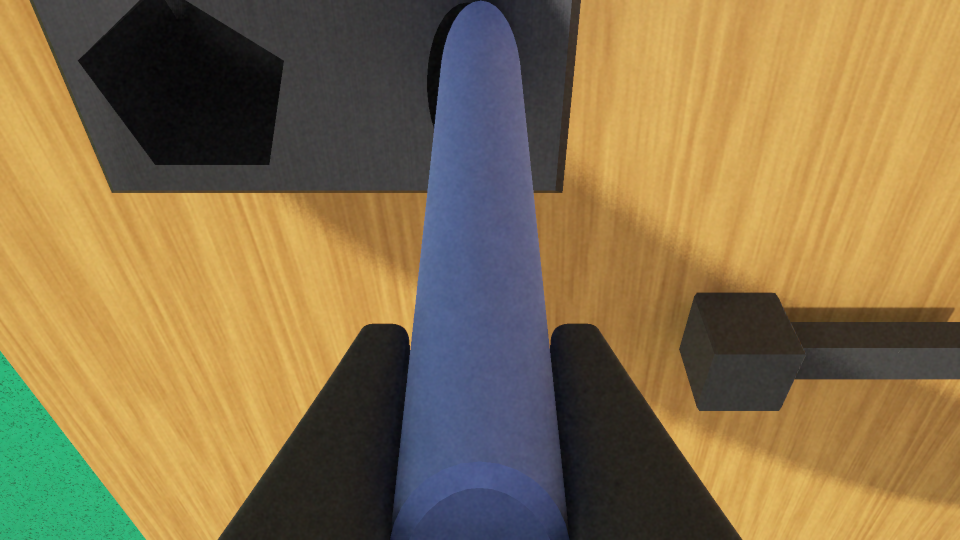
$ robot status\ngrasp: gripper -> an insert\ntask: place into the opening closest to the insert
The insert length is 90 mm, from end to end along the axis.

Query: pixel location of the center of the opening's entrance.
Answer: (468, 91)
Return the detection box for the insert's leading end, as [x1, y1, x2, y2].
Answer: [447, 7, 514, 155]
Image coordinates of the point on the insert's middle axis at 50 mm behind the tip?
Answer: (480, 264)
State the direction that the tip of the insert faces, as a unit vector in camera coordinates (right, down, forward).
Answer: [0.00, -0.65, 0.76]
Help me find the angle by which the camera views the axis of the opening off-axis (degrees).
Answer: 26°
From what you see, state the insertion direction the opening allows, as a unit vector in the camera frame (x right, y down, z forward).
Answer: [0.00, -0.65, 0.76]
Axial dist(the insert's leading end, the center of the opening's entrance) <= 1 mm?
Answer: yes
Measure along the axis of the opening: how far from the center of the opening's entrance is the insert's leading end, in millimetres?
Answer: 0.2 mm
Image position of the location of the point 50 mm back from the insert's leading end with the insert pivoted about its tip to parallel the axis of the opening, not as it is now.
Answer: (480, 264)
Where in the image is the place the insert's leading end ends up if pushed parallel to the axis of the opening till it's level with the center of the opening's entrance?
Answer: (480, 87)
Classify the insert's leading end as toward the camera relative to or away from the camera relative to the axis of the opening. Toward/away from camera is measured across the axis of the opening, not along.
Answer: toward
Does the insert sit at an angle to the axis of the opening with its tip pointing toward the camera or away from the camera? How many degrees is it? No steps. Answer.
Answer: 0°
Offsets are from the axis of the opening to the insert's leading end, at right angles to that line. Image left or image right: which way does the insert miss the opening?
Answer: Image right
